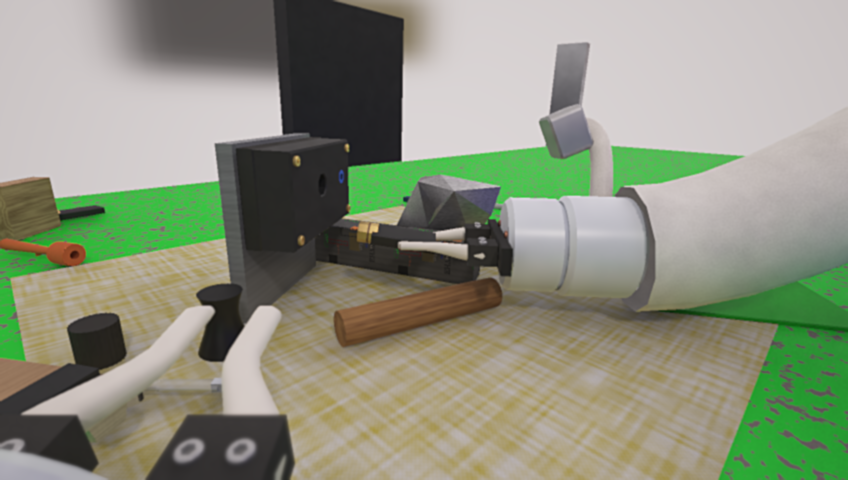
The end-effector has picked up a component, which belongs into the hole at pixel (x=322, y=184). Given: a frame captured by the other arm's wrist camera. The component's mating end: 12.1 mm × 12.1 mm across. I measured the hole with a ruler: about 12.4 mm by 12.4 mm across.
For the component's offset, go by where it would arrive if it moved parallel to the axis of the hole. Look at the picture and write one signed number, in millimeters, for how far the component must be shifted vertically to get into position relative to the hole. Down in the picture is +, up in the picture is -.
-27 mm
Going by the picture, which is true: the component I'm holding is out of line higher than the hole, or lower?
lower
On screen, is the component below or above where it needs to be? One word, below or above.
below
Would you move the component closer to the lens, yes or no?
Yes
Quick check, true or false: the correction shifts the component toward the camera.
True
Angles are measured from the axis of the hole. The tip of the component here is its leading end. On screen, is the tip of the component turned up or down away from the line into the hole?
up
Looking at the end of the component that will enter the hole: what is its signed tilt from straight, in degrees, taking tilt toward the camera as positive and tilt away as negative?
10°
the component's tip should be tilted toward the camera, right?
no
